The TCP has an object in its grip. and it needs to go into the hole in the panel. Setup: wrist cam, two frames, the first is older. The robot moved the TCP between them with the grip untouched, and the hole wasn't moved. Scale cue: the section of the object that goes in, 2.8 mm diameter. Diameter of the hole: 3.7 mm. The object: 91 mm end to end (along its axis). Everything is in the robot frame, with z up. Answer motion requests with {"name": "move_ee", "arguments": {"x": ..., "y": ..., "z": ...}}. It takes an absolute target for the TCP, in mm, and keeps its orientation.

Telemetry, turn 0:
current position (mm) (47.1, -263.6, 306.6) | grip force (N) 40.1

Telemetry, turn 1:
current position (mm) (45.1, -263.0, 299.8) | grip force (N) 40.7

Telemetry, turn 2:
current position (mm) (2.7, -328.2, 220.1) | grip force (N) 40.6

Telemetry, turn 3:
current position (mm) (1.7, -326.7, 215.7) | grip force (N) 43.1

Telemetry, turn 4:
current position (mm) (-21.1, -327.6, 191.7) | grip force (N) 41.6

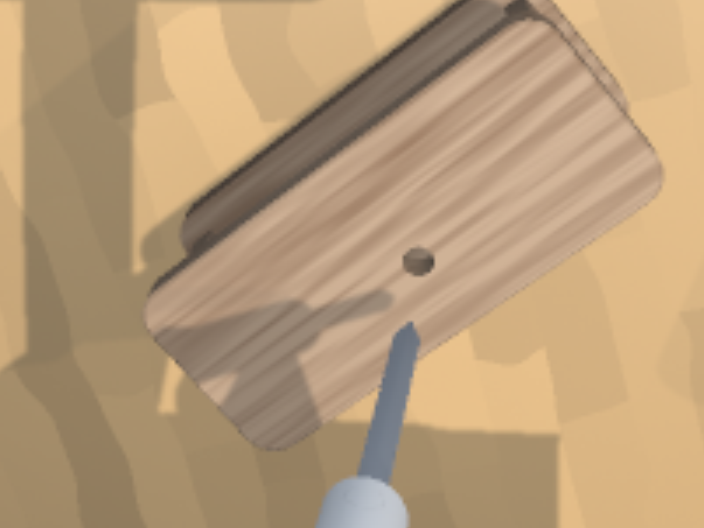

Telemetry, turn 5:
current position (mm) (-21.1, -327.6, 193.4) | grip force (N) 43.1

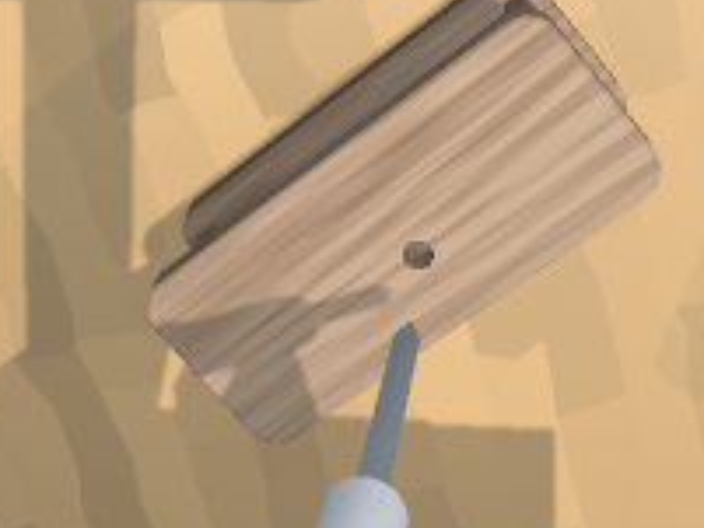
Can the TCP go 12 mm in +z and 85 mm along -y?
{"name": "move_ee", "arguments": {"x": -21.1, "y": -412.6, "z": 205.4}}
